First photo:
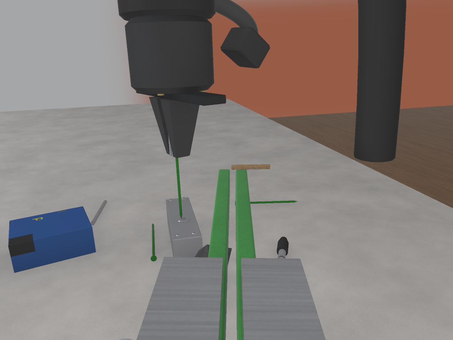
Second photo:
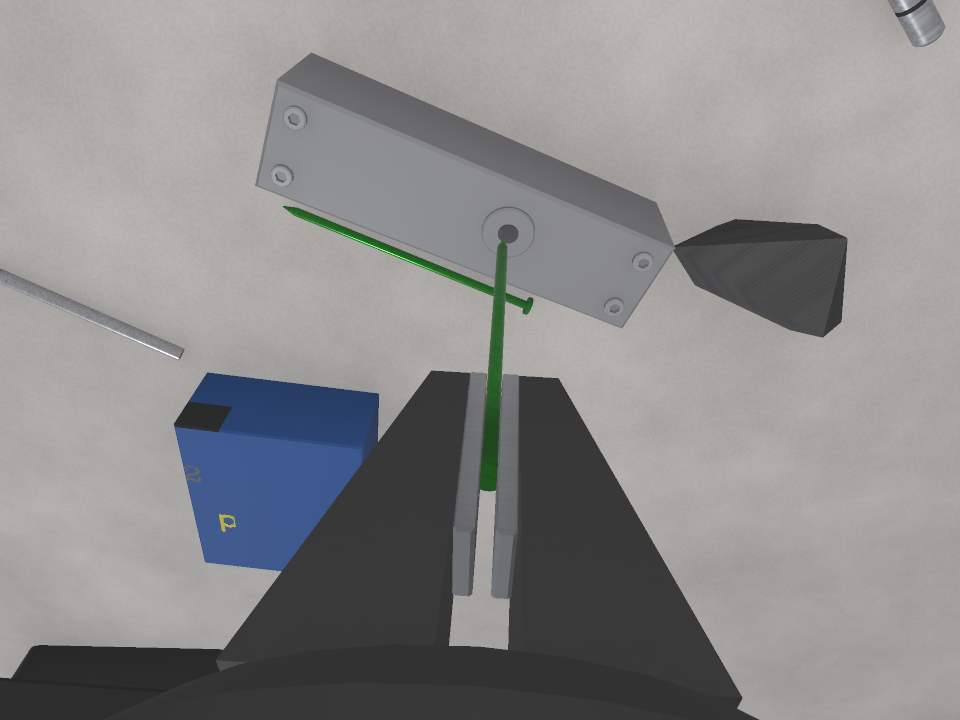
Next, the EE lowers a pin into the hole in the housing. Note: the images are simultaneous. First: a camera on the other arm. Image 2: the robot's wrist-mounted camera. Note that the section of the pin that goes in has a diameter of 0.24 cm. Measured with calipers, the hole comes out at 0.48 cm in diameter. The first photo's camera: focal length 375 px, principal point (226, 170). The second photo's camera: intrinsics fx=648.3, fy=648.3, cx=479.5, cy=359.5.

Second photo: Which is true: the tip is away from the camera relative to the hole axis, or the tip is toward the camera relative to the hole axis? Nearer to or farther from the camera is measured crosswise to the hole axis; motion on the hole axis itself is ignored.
Away

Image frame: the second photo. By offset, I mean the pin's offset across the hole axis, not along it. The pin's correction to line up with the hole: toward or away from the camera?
Toward

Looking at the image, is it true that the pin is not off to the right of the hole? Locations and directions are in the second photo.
Yes

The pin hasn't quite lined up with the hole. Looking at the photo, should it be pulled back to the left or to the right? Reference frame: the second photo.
It should be pulled back to the right.
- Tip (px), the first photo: (181, 218)
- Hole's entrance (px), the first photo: (183, 218)
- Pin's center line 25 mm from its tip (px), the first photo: (179, 193)
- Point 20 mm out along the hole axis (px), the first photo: (182, 198)
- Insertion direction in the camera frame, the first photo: [0.03, 0.96, 0.29]
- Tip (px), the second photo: (502, 241)
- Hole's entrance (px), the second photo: (508, 233)
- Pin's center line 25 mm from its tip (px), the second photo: (499, 297)
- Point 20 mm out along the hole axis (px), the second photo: (506, 276)
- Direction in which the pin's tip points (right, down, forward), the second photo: [0.05, -0.59, 0.80]
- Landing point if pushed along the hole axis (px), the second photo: (502, 240)
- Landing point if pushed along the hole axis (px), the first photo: (181, 218)

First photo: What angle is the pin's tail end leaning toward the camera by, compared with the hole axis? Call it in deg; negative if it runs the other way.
0
